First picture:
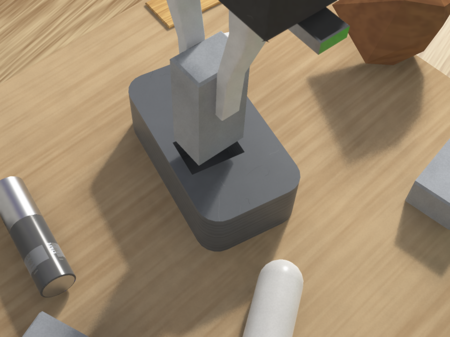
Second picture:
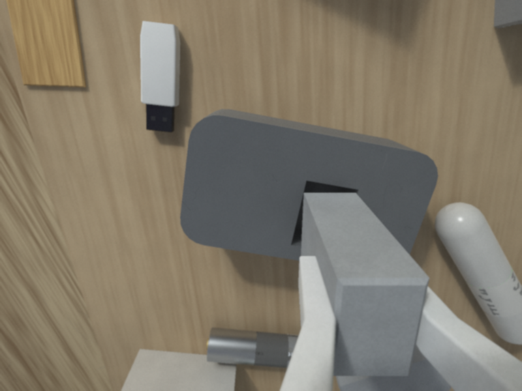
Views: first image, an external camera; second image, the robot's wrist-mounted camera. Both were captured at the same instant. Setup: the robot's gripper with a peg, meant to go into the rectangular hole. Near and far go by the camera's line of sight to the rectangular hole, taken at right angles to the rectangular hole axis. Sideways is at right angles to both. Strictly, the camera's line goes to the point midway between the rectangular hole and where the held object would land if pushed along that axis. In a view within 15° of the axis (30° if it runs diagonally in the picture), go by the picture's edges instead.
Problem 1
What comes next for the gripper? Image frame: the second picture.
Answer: Twist the peg 10 degrees clockwise, as seen from its back end. Then slide it straight in.
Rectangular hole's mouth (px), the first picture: [208, 147]
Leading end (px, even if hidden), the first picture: [208, 139]
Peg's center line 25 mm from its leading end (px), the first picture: [209, 108]
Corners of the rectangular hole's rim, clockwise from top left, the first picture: [172, 142], [224, 121], [244, 152], [192, 174]
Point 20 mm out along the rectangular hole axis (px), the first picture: [209, 123]
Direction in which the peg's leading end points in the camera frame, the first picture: [-0.03, 0.55, 0.83]
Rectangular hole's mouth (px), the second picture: [323, 218]
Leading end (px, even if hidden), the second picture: [326, 224]
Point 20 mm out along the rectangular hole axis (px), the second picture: [333, 239]
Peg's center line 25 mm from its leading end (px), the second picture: [341, 256]
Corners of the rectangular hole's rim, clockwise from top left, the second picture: [306, 180], [358, 189], [339, 253], [290, 245]
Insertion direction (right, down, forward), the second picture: [0.00, -0.33, 0.94]
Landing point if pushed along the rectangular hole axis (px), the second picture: [323, 218]
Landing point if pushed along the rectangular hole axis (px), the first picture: [208, 147]
